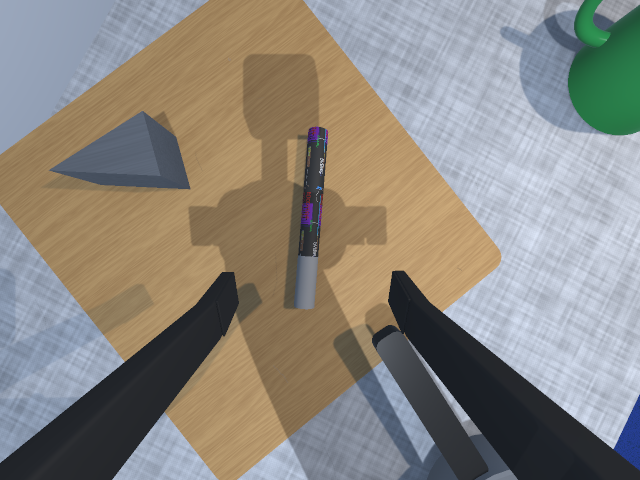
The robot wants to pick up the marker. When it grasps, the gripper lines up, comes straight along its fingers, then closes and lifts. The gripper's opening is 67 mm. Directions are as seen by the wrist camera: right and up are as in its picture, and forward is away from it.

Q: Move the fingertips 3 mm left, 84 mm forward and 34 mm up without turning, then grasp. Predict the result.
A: It's held firmly, and lifts cleanly.
